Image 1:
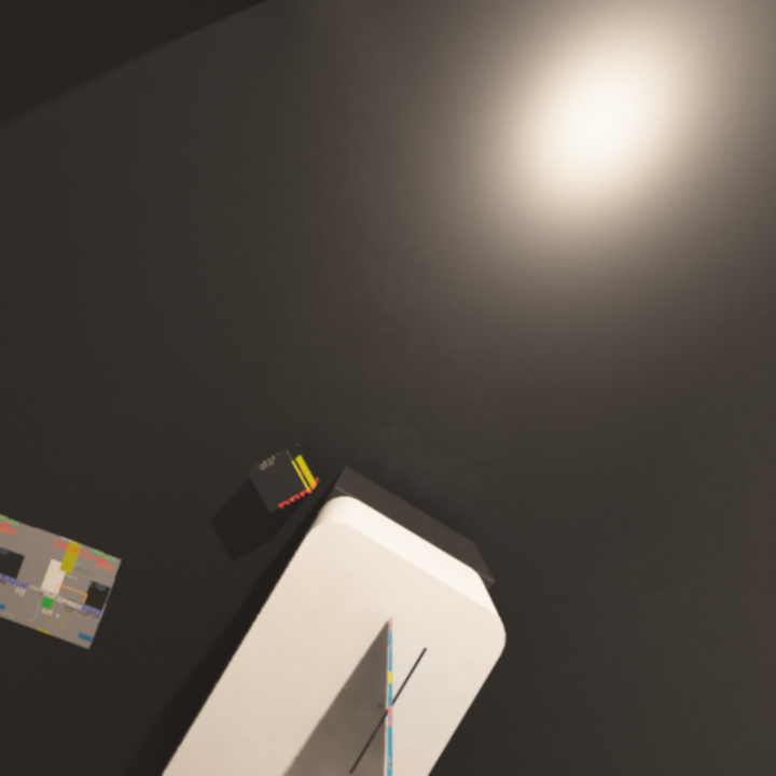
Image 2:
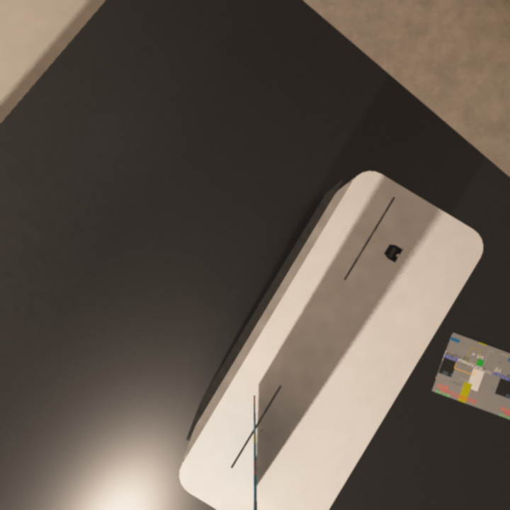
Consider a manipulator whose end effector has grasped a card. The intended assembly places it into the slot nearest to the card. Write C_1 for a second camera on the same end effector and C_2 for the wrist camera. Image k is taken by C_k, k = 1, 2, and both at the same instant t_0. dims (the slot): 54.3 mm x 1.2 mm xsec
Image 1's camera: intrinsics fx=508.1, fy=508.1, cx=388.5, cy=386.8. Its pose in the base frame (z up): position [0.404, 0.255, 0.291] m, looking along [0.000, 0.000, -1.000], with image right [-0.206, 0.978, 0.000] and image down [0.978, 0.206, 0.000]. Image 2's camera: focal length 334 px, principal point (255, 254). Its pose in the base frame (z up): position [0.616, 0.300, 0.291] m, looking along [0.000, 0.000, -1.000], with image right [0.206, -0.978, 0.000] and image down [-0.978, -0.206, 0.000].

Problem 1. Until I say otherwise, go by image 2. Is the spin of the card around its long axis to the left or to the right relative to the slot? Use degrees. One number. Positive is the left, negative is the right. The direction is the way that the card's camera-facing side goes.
31
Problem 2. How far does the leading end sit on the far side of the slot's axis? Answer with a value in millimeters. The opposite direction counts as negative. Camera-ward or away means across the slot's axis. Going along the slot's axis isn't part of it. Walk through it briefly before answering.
Image 2: leading end at (254, 442), slot at (256, 426)
Image 1: leading end at (390, 692), slot at (388, 710)
Let g be the gap along the axis, d the offset away from image 2's camera, and s the offset to the right in image 2
s ≈ -1.0 mm
In image 2 it looks 8.0 mm out along the axis: 0.46 g + 0.89 d = 8.0
In image 1 it looks -5.6 mm out along the axis: 0.54 g - 0.84 d = -5.6
Solving: g = 2.0 mm, d = 8.0 mm
Final answer: 8.0
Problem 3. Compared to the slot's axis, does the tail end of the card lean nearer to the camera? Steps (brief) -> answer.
If it were straight, the card would be seen about 29° from end-on
It's seen about 32° from end-on
Its tail end leans 32 - 29 = 3° further from the camera, so its leading end points nearer to the camera
Final answer: No
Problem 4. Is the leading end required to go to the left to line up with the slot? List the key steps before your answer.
Leading end at (254, 442), slot at (256, 426)
Gap along the axis ≈ 2.0 mm
Pushed straight in, it lands at (254, 440)
Its miss has a component of 1.8 px to the left
Scale that way ≈ 1.77 px/mm
Offset = 1.8 / 1.77 = 1.0 mm
Final answer: No
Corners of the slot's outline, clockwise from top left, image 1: (423, 649), (425, 651), (353, 771), (350, 770)
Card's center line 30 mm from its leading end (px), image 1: (390, 747)
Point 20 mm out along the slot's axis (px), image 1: (388, 749)
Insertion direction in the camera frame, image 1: [0.00, 0.00, 1.00]
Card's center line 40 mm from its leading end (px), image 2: (254, 497)
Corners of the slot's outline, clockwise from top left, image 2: (279, 386), (281, 387), (233, 466), (231, 465)
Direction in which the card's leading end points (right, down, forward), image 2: [-0.01, -0.04, 1.00]
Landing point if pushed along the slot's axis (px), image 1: (390, 689)
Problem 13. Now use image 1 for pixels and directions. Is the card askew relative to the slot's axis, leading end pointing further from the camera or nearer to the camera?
Further
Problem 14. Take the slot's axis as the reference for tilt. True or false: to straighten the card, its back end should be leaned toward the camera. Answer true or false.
false
